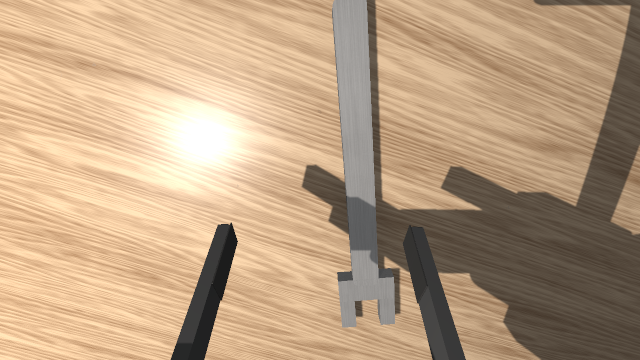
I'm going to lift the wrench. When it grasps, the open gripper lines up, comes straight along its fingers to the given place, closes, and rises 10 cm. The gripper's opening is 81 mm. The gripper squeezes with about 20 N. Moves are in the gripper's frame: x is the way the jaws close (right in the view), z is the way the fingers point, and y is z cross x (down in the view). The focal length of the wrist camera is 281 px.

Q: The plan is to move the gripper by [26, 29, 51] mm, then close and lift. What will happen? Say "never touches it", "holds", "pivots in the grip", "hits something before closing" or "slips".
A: holds

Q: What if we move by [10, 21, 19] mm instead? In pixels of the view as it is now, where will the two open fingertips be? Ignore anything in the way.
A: [267, 228] and [408, 230]

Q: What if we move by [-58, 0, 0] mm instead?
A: [113, 230] and [283, 232]

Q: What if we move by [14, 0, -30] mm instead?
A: [252, 294] and [457, 297]

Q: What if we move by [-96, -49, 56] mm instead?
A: [51, 79] and [211, 81]

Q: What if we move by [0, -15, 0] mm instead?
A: [228, 211] and [413, 213]

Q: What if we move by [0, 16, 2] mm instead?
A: [242, 247] and [398, 249]

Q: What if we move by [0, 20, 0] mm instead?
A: [242, 255] and [397, 257]

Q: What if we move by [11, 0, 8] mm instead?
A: [261, 218] and [425, 221]
